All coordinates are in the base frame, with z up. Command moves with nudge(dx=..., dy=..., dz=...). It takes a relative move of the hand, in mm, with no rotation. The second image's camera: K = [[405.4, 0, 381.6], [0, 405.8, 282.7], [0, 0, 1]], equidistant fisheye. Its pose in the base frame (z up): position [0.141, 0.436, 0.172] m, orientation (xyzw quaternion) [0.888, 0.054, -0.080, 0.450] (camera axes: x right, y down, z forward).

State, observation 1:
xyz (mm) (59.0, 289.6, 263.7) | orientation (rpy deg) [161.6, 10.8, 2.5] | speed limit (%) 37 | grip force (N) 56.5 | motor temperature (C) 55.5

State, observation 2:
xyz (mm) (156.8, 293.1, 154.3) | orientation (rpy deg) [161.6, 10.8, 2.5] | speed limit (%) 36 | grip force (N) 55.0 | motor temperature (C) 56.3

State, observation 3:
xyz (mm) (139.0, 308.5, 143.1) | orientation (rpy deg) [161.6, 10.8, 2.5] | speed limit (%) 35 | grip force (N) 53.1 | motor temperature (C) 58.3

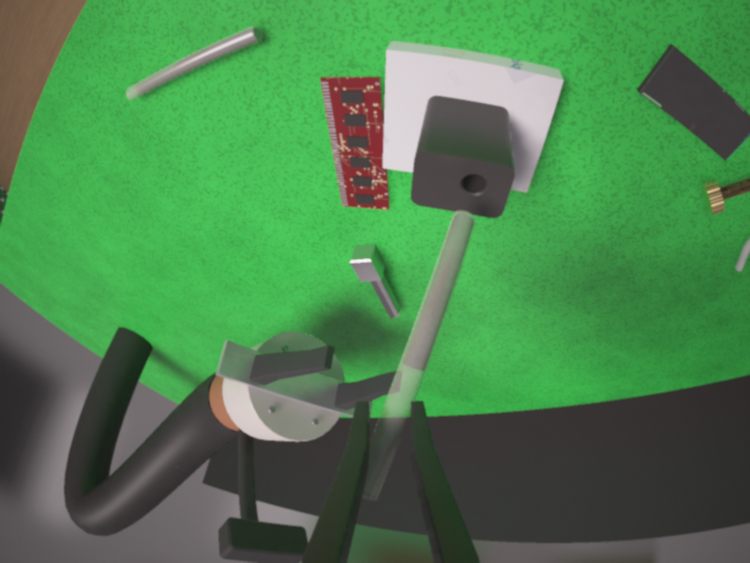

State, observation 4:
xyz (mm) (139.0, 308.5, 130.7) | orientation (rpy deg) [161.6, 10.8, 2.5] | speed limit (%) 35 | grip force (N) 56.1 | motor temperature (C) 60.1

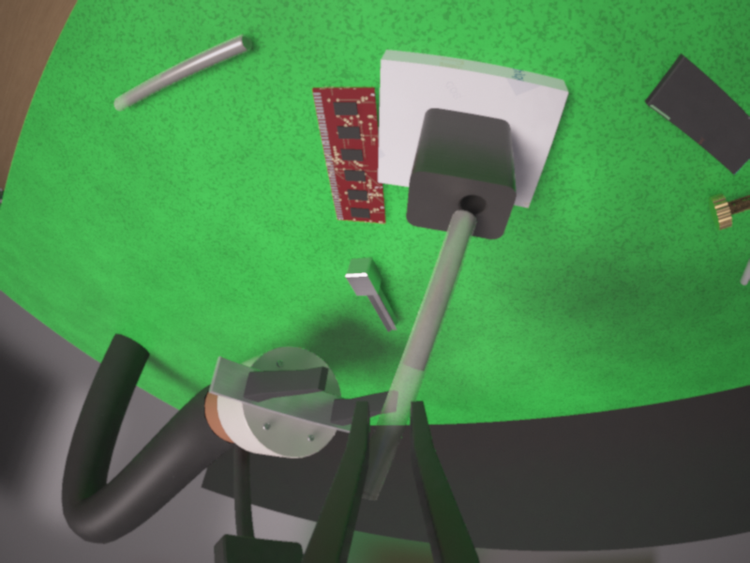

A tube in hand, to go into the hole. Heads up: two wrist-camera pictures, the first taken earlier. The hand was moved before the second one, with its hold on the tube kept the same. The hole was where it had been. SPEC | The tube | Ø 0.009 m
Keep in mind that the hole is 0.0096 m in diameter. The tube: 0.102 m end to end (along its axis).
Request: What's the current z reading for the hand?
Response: 130.7 mm
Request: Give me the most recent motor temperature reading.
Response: 60.1 C
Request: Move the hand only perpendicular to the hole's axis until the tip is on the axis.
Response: nudge(dx=2.2, dy=2.6, dz=0.0)
